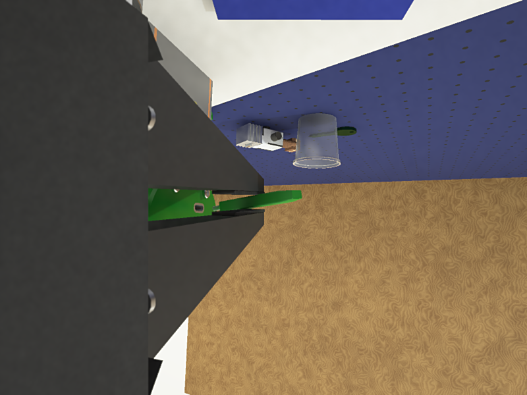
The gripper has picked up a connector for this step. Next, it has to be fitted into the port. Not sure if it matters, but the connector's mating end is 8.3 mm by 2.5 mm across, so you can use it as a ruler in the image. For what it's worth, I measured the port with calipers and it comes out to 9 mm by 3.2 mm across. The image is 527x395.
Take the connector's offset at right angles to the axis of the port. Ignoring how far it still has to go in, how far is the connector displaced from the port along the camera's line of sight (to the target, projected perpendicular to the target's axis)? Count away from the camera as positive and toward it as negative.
+4.3 mm

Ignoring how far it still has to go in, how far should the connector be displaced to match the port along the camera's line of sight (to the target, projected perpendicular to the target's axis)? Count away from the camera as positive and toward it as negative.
-4.3 mm

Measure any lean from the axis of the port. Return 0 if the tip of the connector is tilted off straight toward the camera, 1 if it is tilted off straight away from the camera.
1

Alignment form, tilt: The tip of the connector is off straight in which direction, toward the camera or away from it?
The tip is off straight by 14° away from the camera.

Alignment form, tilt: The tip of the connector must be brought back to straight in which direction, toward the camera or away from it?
The tip must be brought back 14° toward the camera.

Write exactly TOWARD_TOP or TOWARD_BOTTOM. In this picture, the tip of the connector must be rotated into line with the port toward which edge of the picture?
TOWARD_TOP

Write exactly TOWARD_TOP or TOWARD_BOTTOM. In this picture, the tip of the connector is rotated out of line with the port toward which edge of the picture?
TOWARD_BOTTOM

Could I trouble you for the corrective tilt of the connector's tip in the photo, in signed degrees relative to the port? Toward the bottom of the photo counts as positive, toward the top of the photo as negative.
-8°
